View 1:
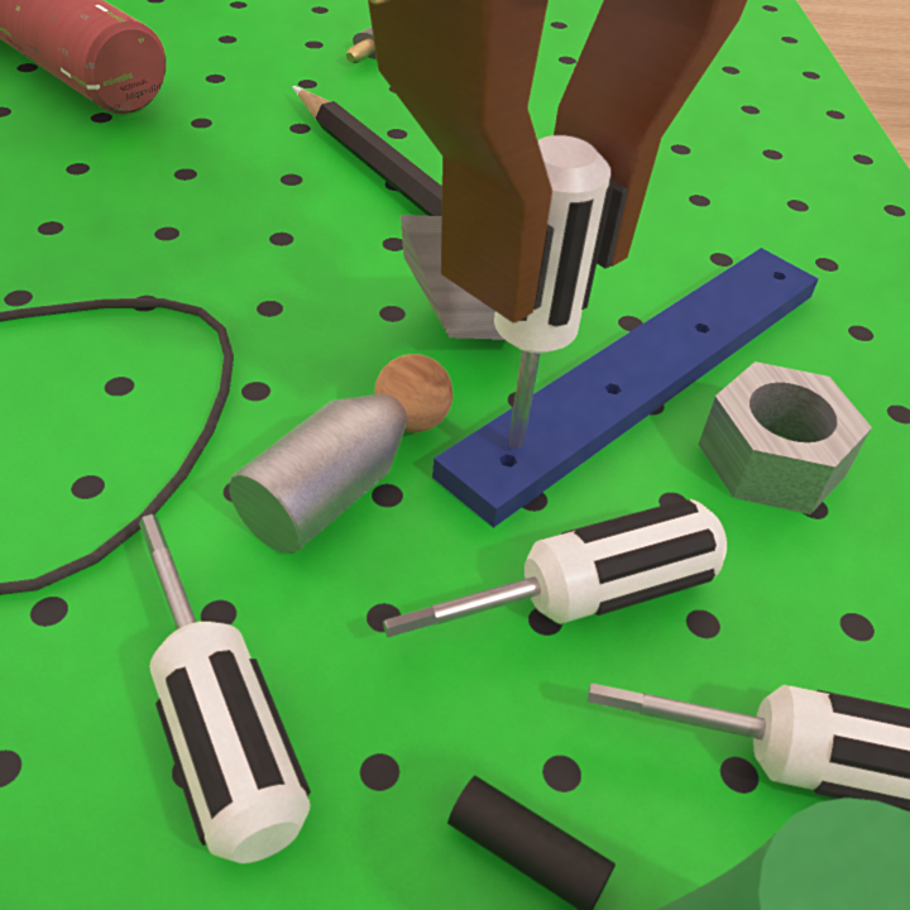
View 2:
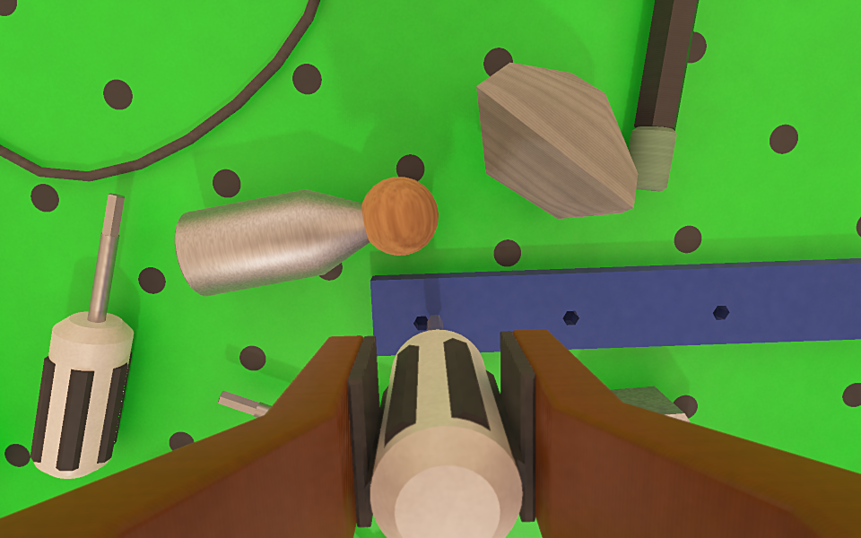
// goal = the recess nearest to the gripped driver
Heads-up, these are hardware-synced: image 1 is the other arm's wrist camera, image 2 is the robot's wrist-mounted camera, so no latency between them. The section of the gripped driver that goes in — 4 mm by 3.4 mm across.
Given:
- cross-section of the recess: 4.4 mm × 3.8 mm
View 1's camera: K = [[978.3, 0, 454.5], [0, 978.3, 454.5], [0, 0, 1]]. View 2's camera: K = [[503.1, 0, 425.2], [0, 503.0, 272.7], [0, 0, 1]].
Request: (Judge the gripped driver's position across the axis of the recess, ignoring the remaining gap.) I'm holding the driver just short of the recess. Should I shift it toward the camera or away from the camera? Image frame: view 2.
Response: I should shift it away from the camera.
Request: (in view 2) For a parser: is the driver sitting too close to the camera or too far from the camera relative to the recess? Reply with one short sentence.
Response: It is too close to the camera.
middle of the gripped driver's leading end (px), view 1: (515, 443)
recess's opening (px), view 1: (508, 460)
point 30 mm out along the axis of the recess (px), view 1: (524, 363)
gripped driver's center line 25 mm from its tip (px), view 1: (529, 363)
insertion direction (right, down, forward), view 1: [-0.07, 0.69, 0.72]
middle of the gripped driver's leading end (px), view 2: (434, 321)
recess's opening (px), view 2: (421, 323)
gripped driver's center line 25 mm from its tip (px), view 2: (437, 354)
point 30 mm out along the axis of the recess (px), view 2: (420, 365)
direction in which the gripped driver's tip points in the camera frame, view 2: [0.00, -0.19, 0.98]
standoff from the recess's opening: 2.4 mm
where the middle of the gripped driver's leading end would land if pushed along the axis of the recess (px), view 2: (434, 318)
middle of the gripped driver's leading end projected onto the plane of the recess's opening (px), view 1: (514, 451)
